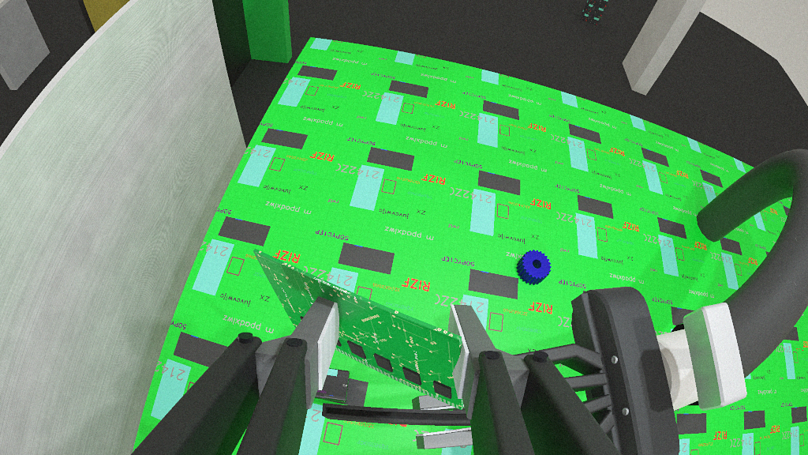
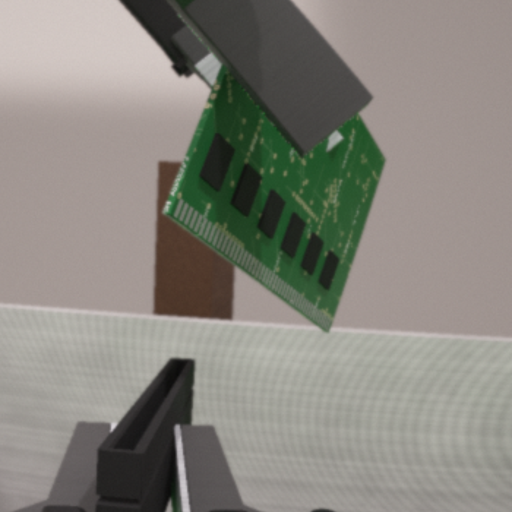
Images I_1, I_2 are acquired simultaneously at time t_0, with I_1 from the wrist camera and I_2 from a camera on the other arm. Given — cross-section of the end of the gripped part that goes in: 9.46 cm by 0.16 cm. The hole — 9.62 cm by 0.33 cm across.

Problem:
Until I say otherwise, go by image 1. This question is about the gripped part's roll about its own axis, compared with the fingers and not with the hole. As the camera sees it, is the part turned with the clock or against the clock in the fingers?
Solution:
with
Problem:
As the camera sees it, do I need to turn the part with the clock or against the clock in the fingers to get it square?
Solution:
against
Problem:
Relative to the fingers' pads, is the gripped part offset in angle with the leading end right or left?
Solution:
Right
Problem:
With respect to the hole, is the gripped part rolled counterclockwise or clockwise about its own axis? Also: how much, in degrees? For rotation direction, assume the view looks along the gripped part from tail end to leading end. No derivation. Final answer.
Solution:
Clockwise, 28 degrees
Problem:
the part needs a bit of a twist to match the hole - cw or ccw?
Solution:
ccw
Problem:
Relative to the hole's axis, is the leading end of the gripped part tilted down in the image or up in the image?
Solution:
Down
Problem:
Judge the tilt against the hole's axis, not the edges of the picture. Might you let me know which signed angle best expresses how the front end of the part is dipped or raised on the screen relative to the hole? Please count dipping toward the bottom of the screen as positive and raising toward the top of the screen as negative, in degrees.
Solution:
+17°
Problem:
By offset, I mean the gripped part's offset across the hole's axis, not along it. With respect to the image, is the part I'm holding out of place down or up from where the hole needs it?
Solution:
up
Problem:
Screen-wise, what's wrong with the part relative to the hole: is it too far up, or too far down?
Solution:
It's too far up on the screen.
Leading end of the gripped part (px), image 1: [370, 366]
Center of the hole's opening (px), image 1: [421, 416]
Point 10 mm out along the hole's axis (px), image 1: [423, 414]
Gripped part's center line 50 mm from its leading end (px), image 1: [343, 301]
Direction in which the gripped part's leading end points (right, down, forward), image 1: [0.13, 0.74, 0.66]
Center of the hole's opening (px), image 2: [161, 390]
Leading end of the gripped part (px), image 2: [264, 286]
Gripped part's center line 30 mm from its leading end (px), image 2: [304, 174]
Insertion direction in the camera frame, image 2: [-0.05, 1.00, 0.03]
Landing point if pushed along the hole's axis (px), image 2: [258, 376]
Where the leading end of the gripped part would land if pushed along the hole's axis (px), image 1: [371, 374]
